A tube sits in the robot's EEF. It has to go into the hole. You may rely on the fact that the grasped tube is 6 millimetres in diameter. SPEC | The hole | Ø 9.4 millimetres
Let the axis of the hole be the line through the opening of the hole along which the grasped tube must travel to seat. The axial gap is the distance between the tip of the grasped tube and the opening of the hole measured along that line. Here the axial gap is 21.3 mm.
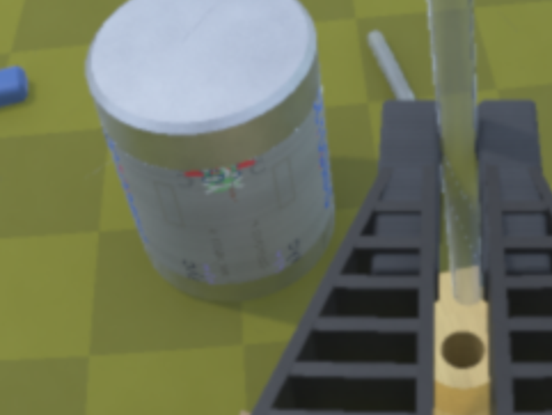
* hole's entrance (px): (462, 349)
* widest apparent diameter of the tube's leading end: 31 px
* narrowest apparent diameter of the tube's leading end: 26 px
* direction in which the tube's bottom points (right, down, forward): [0.05, 0.70, 0.72]
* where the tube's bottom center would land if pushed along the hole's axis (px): (464, 347)
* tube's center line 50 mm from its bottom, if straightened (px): (479, 113)
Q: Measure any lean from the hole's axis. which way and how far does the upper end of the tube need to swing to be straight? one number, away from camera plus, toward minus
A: +4°
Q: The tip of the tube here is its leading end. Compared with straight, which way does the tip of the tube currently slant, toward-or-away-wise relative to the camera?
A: Away from the camera
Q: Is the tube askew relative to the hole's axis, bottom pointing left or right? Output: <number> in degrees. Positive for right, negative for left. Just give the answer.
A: 4
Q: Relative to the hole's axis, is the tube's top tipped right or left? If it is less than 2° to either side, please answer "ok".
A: left
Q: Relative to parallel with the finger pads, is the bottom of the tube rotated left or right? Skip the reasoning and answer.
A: right
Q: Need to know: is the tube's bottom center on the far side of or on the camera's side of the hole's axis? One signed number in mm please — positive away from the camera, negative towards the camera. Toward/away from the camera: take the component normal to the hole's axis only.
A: 0.7
